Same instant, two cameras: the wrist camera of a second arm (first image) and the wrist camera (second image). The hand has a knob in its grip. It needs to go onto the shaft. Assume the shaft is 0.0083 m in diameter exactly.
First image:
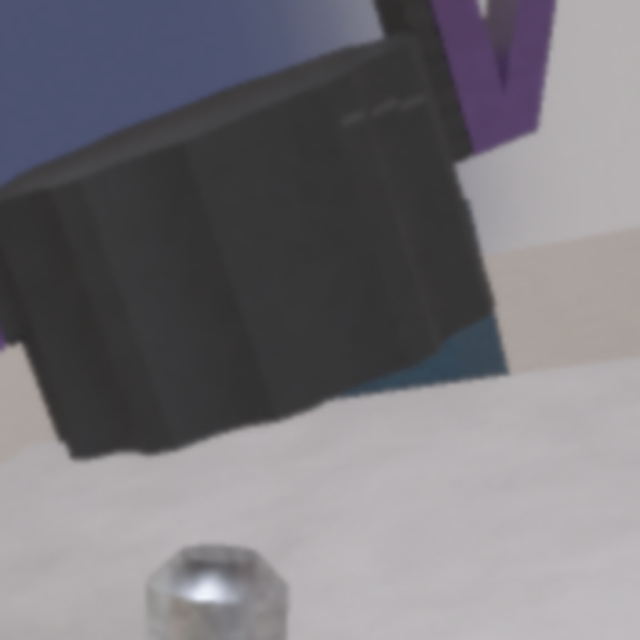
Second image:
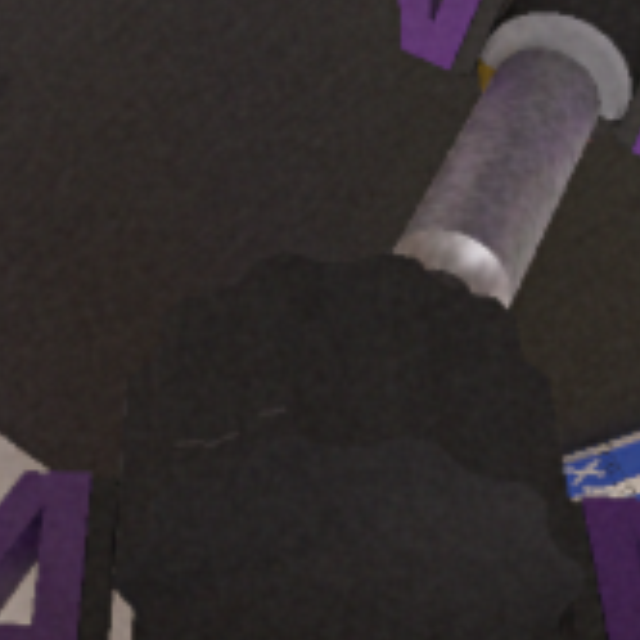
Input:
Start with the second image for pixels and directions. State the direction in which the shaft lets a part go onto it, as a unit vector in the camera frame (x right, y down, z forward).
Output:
[0.43, -0.51, 0.74]
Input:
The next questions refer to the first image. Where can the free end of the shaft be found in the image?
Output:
(219, 553)
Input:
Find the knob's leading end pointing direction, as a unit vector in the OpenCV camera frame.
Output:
[0.36, 0.89, 0.30]
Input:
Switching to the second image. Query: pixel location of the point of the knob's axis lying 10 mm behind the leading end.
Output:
(341, 532)
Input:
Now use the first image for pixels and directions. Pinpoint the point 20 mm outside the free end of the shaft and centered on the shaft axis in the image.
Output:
(238, 198)
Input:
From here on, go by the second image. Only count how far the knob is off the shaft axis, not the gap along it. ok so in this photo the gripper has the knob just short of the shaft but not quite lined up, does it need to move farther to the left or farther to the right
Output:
farther to the right
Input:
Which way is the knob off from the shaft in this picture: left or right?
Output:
left
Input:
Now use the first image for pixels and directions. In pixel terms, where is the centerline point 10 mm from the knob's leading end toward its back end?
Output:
(215, 203)
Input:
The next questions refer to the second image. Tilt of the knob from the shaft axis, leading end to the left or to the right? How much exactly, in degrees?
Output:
left, 22°
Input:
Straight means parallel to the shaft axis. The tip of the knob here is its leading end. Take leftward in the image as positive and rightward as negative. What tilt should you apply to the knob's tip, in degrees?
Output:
-22°
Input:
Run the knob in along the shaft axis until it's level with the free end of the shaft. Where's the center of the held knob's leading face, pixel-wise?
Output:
(388, 313)
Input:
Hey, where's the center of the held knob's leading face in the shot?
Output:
(335, 410)
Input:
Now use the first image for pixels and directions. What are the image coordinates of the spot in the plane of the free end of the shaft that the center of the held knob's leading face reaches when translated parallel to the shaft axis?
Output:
(261, 542)
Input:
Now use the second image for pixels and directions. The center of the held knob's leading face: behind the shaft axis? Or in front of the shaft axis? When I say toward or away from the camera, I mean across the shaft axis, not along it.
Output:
behind
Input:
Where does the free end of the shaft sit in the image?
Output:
(440, 298)
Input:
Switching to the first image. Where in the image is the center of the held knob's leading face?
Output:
(271, 368)
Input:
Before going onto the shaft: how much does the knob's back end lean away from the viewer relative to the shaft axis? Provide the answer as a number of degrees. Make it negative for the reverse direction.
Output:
-5
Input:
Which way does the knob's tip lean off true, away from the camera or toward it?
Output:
Away
